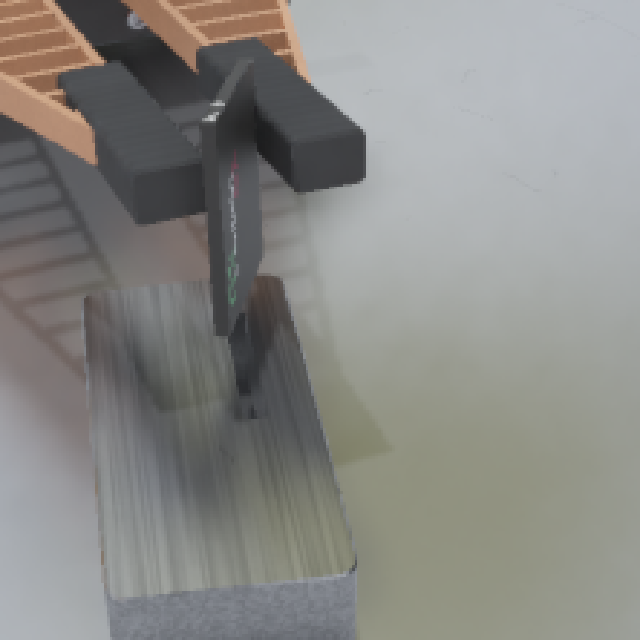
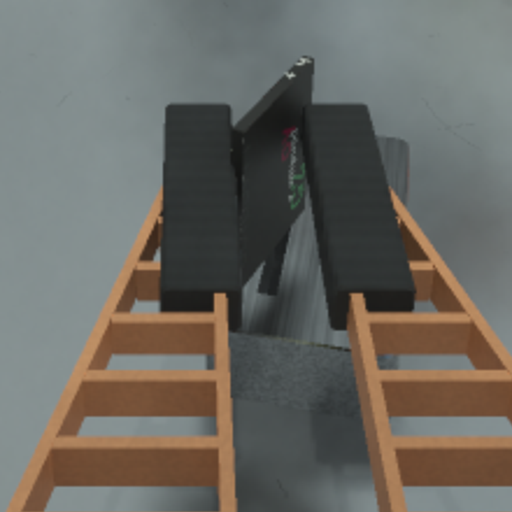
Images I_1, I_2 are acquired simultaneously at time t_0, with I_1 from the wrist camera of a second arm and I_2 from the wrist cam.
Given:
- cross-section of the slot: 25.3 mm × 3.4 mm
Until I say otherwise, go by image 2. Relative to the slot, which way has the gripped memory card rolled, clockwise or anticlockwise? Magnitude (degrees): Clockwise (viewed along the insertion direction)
19° clockwise

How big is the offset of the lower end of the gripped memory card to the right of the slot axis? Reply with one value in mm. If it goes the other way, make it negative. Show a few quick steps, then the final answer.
Bottom at (267, 247), slot at (276, 249)
Gap along the axis ≈ 6.2 mm
Pushed straight in, it lands at (266, 277)
Its miss has a component of 9.1 px to the left
Scale that way ≈ 5.72 px/mm
Offset = 9.1 / 5.72 = 1.6 mm
Final answer: -1.6

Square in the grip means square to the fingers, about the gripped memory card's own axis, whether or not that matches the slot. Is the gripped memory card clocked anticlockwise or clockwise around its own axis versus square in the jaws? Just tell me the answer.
Clockwise

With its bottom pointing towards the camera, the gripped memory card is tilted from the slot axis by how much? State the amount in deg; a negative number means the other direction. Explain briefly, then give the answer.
Bottom at (267, 247)
30 mm back along its center line: (274, 101)
If it were straight, that would be at (276, 92)
The difference has a component of 8.4 px nearer to the camera
At about 3.09 px/mm, that's 8.4 / 3.09 = 2.7 mm
Its upper end leans asin(2.7 / 30) = 5° that way, so its bottom points further from the camera
Final answer: -5

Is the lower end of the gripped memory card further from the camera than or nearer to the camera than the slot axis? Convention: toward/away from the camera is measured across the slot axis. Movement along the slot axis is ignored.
Nearer

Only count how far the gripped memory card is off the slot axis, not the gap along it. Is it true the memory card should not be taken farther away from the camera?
No
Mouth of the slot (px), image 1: (244, 363)
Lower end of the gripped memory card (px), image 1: (240, 294)
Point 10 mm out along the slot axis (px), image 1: (241, 306)
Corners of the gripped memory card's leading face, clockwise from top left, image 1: (250, 255), (264, 256), (229, 337), (214, 336)
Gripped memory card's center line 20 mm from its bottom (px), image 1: (232, 169)
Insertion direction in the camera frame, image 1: [0.09, 0.73, 0.68]
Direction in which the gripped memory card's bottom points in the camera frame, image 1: [0.09, 0.79, 0.61]
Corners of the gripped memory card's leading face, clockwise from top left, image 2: (293, 206), (304, 210), (238, 294), (227, 289)
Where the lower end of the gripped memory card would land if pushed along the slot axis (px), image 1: (242, 329)

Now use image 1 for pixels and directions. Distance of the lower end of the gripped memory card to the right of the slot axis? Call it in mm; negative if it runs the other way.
-0.1

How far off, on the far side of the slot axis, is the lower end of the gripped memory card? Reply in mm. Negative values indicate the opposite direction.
8.3

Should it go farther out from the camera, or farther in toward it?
Farther in toward the camera, 8.3 mm.
